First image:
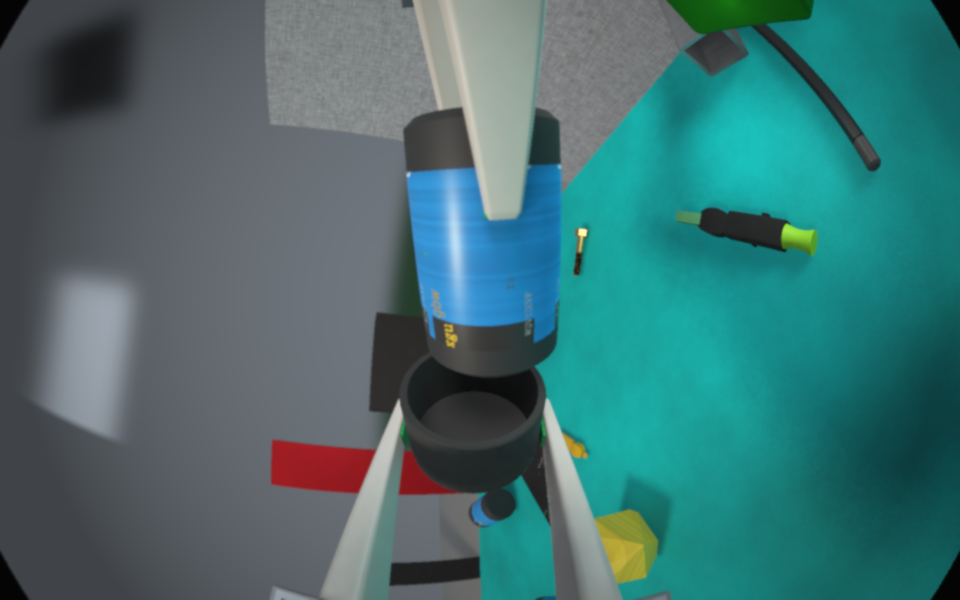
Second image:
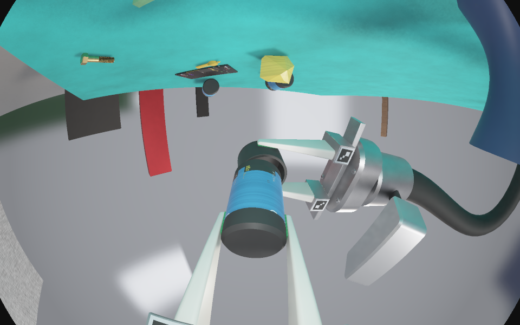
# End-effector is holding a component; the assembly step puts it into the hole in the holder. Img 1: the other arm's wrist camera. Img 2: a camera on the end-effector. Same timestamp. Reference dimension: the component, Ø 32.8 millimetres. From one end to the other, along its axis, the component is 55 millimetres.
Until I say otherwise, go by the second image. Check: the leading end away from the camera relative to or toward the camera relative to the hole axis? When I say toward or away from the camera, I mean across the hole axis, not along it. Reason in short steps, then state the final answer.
The second image: leading end at [257, 177], hole at [262, 176]
The first image: leading end at [492, 343], hole at [472, 387]
Let g be the gap along the axis, d the offset away from the second image's camera, and s the offset to the right in the second image
s ≈ -4.0 mm
In the second image it looks 0.0 mm out along the axis: 0.6 g + 0.8 d + 0.02 s = 0.0
In the first image it looks 11.1 mm out along the axis: 0.69 g - 0.25 d - 0.69 s = 11.1
Solving: g = 9.5 mm, d = -7.0 mm
Final answer: Toward

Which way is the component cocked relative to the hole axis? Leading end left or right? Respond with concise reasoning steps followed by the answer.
Leading end at [257, 177]
50 mm back along its center line: [253, 237]
If it were straight, that would be at [268, 235]
The difference has a component of 14.5 px left
At about 1.98 px/mm, that's 14.5 / 1.98 = 7.3 mm
Its back end leans asin(7.3 / 50) = 8° that way, so its leading end points right
Final answer: Right
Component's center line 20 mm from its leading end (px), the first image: [489, 269]
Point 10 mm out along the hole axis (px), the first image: [471, 358]
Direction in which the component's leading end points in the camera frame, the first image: [0.06, 0.91, 0.41]
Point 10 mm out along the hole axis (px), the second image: [264, 184]
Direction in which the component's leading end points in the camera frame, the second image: [0.03, -0.55, 0.83]
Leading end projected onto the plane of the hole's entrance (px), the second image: [256, 169]
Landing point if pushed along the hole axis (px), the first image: [491, 370]
